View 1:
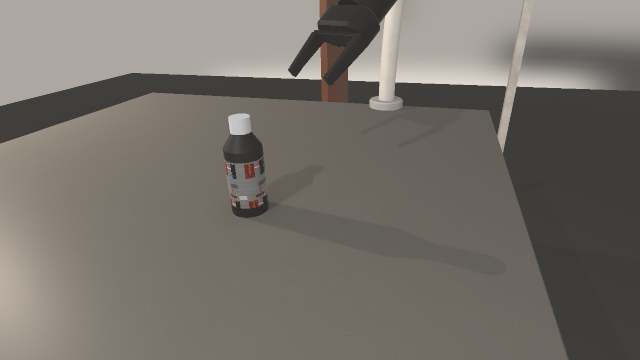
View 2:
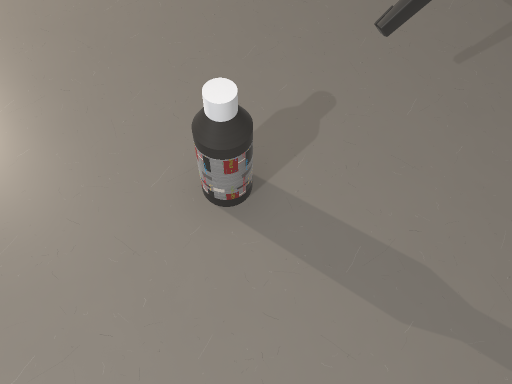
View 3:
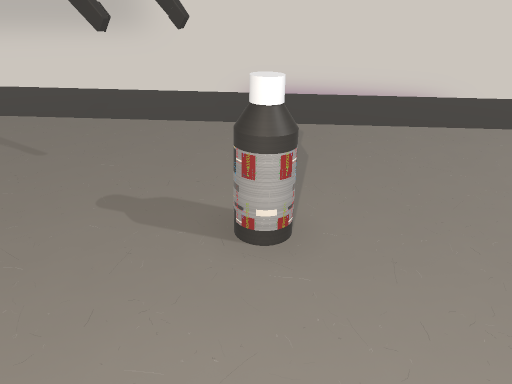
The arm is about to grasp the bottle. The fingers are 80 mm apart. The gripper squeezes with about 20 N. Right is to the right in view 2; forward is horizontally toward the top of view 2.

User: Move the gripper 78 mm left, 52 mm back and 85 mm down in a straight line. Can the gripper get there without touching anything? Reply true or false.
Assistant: true
